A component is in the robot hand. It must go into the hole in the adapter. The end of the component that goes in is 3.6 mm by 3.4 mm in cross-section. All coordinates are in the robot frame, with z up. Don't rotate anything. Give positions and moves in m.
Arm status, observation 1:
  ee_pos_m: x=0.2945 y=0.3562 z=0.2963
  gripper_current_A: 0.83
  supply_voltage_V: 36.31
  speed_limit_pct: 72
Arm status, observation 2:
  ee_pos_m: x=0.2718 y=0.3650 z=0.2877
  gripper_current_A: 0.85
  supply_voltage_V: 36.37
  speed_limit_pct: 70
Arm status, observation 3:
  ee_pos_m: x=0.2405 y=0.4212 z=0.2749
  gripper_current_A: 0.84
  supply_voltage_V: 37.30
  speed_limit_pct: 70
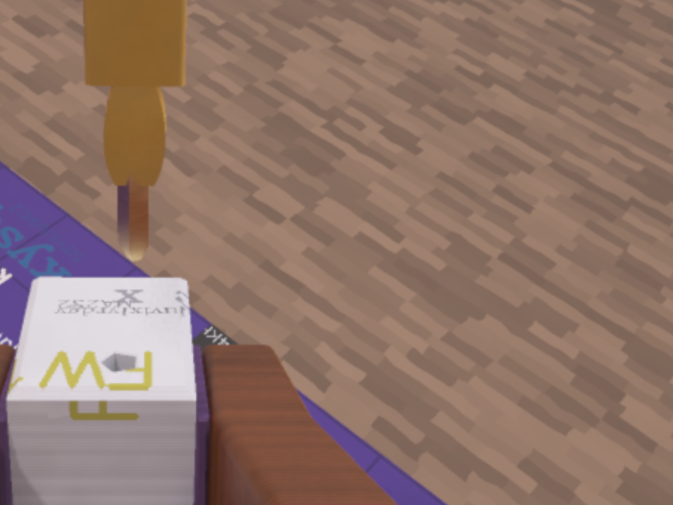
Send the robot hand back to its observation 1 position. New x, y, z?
x=0.2945 y=0.3562 z=0.2963
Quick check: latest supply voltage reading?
37.30 V
